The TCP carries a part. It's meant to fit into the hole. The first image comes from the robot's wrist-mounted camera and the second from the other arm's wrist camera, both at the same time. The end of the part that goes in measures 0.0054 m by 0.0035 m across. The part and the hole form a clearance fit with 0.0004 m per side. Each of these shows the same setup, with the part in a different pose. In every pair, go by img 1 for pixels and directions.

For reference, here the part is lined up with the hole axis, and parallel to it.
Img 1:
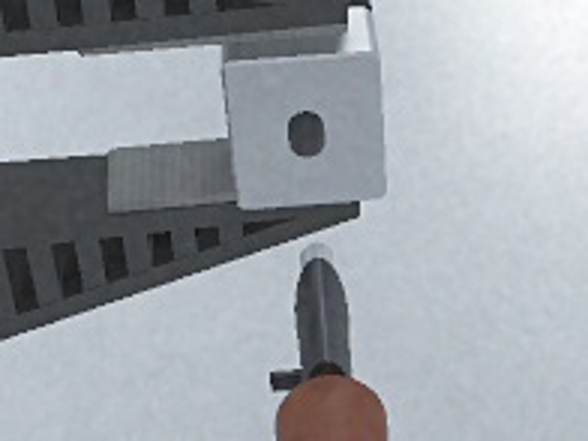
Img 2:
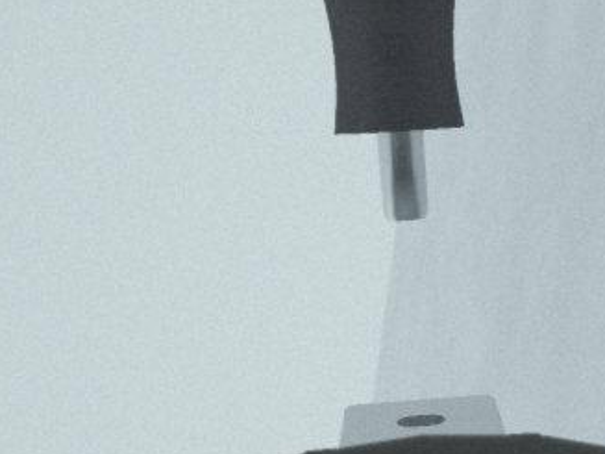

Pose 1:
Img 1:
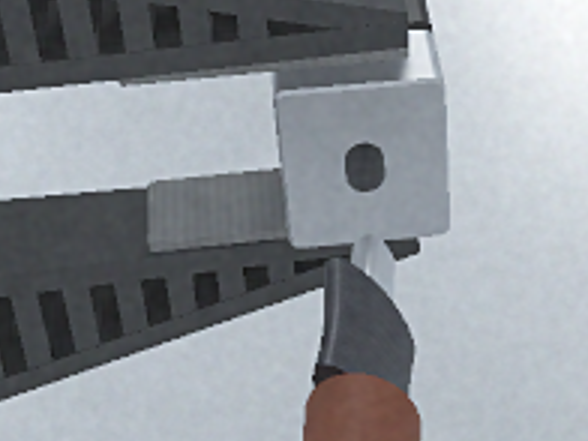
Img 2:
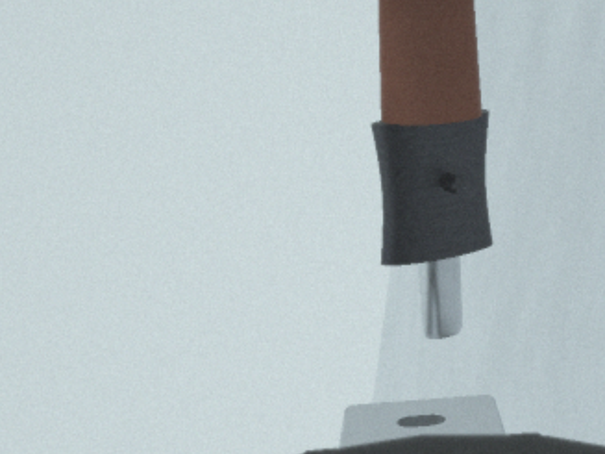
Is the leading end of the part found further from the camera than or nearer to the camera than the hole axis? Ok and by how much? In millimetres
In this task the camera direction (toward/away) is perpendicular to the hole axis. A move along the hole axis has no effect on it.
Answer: further, 3 mm
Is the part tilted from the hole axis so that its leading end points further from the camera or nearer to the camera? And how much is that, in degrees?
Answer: nearer, 0.5°
